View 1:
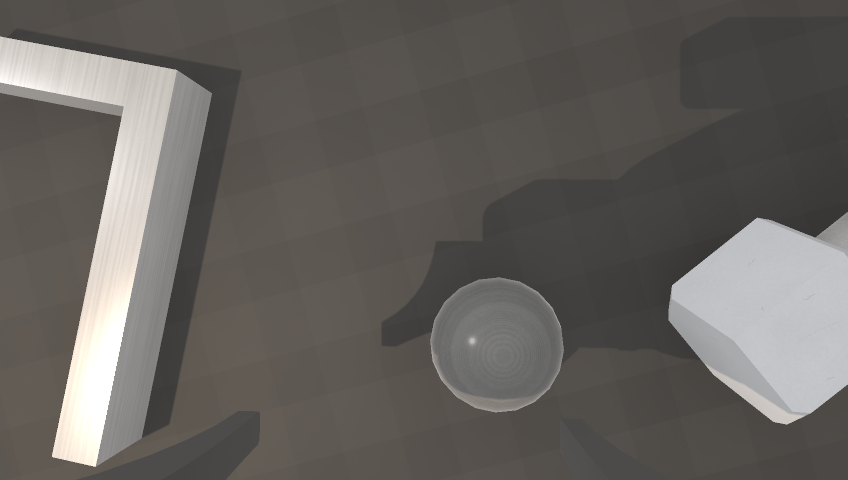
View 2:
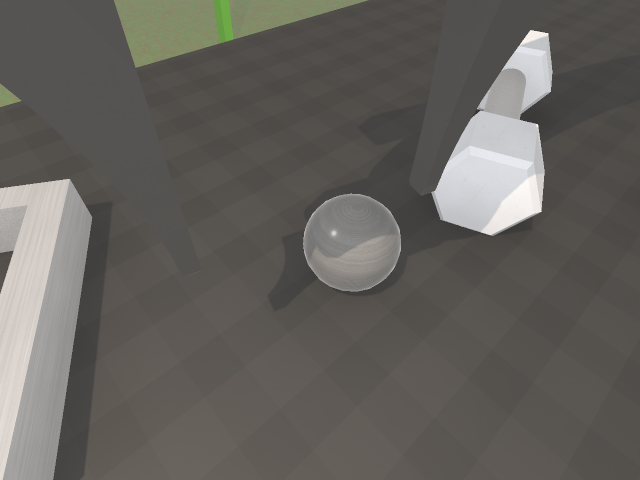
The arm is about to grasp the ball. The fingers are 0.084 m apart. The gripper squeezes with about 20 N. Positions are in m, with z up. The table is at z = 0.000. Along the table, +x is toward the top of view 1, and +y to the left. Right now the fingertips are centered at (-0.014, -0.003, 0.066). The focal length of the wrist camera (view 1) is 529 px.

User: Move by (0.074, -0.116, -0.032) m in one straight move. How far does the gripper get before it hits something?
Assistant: About 0.067 m
